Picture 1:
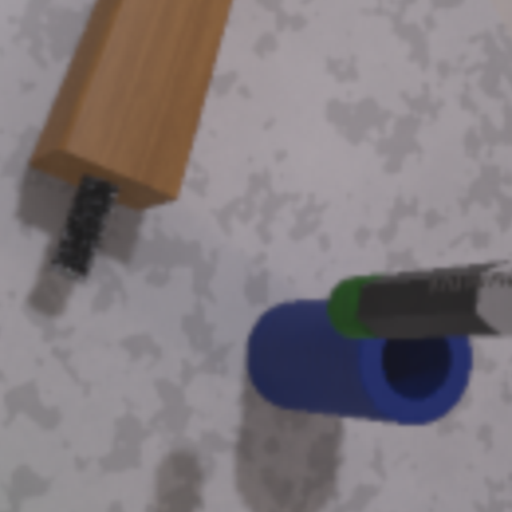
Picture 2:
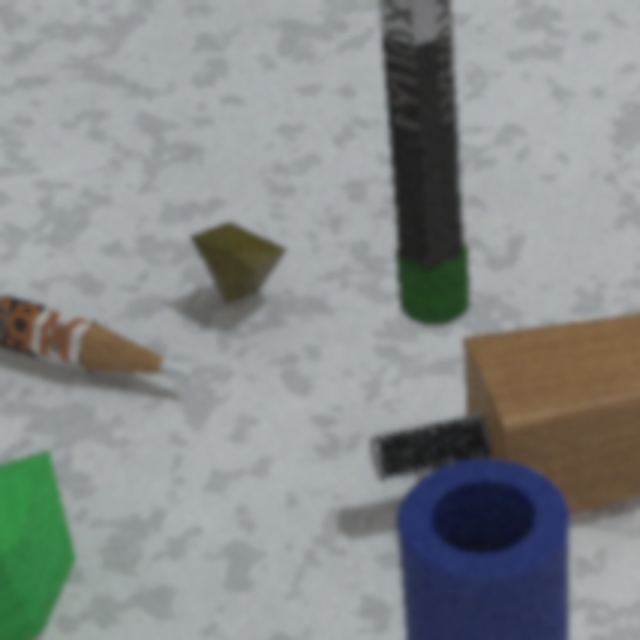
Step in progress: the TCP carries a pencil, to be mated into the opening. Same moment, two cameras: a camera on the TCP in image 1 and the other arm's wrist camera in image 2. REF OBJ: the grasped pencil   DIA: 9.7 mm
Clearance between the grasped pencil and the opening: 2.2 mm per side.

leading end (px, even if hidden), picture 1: (352, 307)
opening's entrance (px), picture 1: (417, 360)
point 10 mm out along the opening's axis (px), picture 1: (449, 361)
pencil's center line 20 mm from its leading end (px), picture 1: (417, 303)
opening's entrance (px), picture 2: (482, 515)
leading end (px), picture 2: (435, 309)
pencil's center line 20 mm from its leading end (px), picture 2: (427, 181)
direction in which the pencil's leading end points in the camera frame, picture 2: [0.03, 0.67, 0.74]
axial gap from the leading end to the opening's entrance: 17 mm
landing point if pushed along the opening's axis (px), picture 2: (440, 403)
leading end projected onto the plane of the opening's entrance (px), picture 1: (304, 309)
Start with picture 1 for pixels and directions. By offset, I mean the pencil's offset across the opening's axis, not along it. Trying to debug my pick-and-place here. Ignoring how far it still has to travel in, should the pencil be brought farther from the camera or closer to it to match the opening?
Farther
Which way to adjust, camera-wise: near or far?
Far.
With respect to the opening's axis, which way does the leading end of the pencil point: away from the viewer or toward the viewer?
away
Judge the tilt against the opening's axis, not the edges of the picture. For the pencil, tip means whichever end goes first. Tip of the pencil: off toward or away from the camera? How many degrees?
Away, 2°
